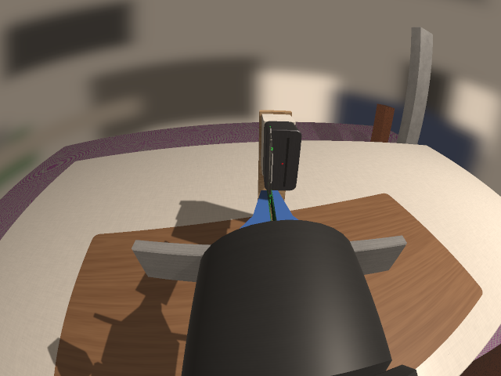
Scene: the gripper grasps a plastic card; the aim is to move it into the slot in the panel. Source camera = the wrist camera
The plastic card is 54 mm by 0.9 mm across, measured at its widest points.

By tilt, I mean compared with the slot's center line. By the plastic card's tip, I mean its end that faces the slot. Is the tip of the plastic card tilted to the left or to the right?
The tip is tilted to the right.
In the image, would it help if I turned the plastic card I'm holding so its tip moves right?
No
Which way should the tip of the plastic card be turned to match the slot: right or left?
Left
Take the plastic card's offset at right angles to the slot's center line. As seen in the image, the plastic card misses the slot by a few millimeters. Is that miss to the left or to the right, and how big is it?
To the left, 13 mm
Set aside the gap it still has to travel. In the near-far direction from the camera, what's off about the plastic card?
It's too near the camera.
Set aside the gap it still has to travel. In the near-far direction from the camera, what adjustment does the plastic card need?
Move it farther from the camera.
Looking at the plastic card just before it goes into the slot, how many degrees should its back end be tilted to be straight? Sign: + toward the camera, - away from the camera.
-7°
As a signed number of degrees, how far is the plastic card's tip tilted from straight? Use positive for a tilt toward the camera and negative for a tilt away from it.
-7°
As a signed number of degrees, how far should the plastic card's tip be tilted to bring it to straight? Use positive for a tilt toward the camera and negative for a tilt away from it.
+7°
